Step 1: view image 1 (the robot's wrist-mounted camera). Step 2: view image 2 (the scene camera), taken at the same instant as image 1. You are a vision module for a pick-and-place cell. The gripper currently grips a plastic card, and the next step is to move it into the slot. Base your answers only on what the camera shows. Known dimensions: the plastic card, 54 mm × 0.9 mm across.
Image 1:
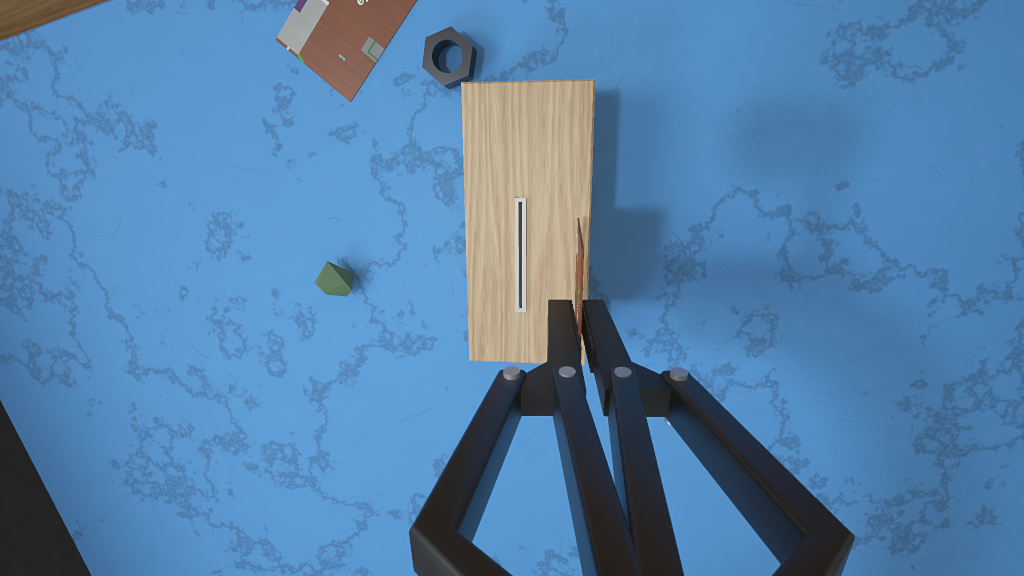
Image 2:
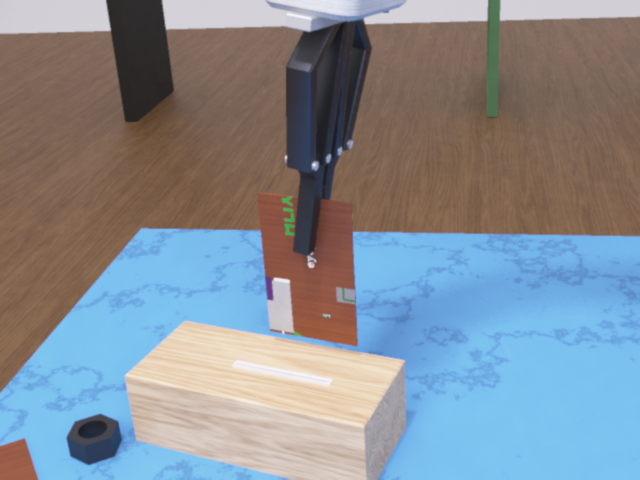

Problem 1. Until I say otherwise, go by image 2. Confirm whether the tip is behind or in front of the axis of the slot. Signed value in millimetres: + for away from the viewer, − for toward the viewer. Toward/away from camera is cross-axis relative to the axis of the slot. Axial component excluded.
22.1
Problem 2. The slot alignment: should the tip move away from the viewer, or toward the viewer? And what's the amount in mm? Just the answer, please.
Toward, 22.1 mm
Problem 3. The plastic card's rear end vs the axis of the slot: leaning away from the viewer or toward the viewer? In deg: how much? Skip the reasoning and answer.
0°
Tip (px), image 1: (576, 273)
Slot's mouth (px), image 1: (520, 256)
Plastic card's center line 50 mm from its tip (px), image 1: (578, 300)
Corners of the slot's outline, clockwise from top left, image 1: (518, 203), (521, 203), (522, 306), (519, 306)
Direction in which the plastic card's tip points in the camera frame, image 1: [0.11, -0.24, 0.96]
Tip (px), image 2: (313, 338)
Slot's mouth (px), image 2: (281, 372)
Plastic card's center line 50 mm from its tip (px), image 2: (307, 259)
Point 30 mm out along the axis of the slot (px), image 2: (277, 324)
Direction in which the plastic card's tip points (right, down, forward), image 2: [0.06, 0.91, 0.42]
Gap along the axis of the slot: 6.0 mm
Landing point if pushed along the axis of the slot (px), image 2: (313, 347)
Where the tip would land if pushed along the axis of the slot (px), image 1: (576, 270)
